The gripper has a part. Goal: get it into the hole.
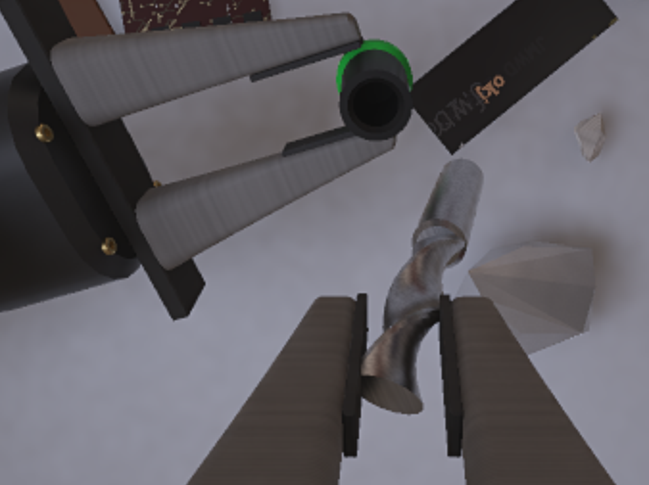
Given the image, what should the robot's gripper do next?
Tilt the part's back end 13° to the right and 4° away from the viewer, pivoting on its leading end. Shift the part 16.9 mm to the left and 20.2 mm toward the viewer. Then slide it straight in.
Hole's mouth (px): [376, 106]
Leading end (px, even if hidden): [462, 178]
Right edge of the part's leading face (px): [479, 176]
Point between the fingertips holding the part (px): [403, 312]
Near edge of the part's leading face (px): [459, 161]
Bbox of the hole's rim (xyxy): [352, 83, 399, 128]
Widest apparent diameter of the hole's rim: 46 px
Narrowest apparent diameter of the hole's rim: 45 px
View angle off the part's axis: 20°
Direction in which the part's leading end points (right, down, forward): [0.16, -0.41, 0.90]
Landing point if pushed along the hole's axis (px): [458, 167]
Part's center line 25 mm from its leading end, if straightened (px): [475, 220]
